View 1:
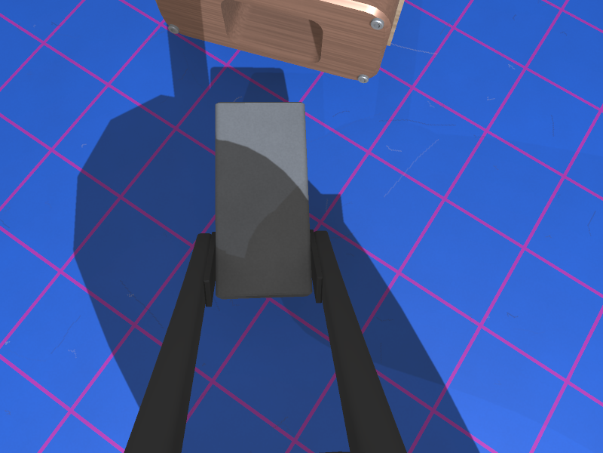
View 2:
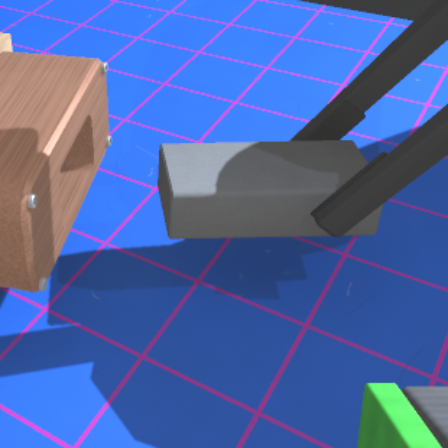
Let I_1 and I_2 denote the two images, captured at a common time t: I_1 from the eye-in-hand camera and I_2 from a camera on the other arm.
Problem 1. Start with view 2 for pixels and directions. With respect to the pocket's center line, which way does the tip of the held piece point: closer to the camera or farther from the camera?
Closer
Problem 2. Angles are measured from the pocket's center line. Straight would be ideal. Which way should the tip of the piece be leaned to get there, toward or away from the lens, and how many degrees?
Away from the lens, 16.5°
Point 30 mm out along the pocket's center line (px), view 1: [250, 96]
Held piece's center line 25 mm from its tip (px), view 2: [231, 188]
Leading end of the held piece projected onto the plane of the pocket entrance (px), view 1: [282, 47]
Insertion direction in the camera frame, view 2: [-0.95, -0.10, 0.30]
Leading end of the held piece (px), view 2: [163, 189]
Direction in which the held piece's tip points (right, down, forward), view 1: [-0.04, -0.98, 0.19]
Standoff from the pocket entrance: 31.8 mm
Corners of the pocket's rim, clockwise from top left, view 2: [90, 109], [94, 167], [63, 234], [57, 172]
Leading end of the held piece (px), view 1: [260, 112]
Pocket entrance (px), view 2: [77, 169]
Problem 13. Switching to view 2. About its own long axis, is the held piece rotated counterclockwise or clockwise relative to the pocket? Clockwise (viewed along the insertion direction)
Clockwise
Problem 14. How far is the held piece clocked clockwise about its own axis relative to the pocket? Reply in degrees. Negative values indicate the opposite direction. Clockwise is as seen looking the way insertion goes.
3.6
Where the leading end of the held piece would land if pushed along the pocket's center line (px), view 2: [82, 179]
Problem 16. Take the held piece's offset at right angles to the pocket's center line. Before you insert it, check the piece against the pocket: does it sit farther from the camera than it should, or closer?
Farther
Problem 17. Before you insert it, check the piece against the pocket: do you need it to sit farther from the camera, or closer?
Closer
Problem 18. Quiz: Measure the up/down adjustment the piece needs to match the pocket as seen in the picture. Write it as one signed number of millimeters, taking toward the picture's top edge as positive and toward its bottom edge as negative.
+3.4 mm
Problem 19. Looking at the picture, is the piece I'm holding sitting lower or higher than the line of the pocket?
lower
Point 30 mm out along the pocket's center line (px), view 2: [156, 179]
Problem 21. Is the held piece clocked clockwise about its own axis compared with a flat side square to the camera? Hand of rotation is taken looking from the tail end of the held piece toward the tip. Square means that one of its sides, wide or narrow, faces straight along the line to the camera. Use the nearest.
No
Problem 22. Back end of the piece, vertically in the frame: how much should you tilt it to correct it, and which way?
8.4°, down
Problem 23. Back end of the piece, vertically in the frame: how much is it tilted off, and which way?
8.4°, up
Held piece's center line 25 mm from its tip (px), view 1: [261, 171]
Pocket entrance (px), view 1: [272, 33]
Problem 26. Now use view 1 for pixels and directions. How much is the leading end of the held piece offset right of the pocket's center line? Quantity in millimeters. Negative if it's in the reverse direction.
5.9
